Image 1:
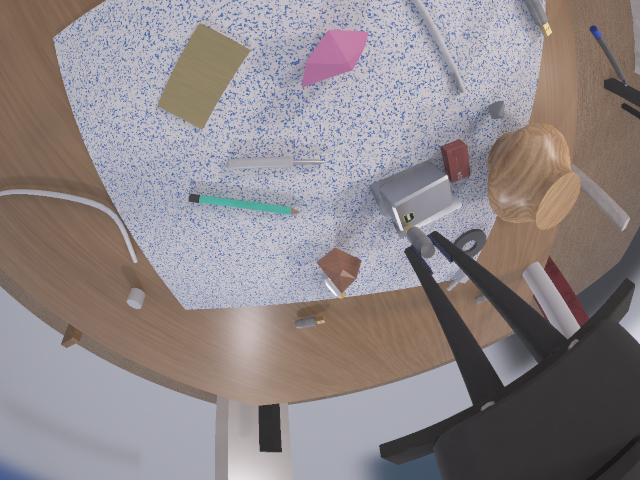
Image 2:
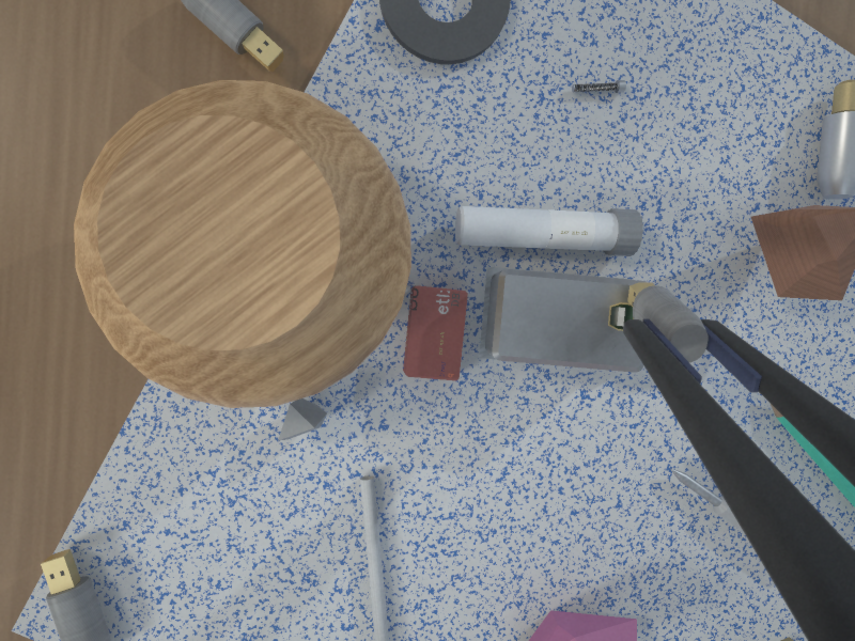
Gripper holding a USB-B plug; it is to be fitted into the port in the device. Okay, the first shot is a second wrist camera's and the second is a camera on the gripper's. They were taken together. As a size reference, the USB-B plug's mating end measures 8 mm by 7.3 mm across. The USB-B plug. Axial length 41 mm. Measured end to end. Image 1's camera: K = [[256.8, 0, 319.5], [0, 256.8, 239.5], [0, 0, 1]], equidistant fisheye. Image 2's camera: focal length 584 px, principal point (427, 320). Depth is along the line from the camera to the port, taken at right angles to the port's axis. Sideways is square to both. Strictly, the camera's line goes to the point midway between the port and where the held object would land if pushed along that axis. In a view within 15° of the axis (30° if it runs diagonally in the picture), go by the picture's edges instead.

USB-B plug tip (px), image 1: (409, 229)
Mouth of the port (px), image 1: (409, 217)
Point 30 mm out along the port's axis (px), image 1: (427, 241)
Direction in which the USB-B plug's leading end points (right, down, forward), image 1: [0.00, -0.38, 0.92]
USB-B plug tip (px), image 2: (639, 293)
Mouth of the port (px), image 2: (621, 316)
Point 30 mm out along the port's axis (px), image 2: (655, 319)
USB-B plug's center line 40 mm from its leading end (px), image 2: (687, 342)
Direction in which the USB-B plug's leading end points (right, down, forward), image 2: [0.00, -0.38, 0.92]
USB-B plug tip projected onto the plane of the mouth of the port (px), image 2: (635, 293)
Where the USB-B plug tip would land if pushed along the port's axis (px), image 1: (407, 226)
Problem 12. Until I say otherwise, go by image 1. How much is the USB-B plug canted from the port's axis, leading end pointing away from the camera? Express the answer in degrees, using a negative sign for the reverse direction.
21
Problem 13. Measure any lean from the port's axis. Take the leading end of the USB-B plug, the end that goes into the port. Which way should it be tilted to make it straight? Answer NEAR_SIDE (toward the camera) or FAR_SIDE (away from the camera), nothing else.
NEAR_SIDE
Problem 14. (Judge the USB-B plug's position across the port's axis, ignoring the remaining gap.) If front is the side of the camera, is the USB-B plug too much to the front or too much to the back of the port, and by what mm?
Too much to the back, 7.2 mm.
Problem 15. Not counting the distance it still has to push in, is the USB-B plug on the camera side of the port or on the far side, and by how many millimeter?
On the far side, 7.2 mm.
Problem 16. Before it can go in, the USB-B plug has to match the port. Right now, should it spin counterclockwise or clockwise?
clockwise
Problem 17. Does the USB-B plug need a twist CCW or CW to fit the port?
It needs a 5° twist CW.
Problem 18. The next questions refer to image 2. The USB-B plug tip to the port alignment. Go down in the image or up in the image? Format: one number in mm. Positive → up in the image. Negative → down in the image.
-8.1
